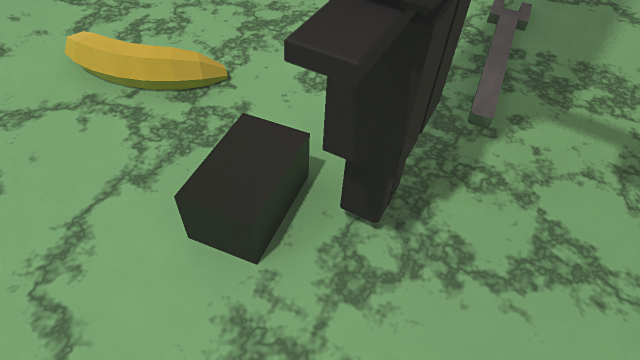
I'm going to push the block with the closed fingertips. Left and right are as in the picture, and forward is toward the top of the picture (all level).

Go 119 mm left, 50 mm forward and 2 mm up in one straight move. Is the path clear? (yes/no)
no
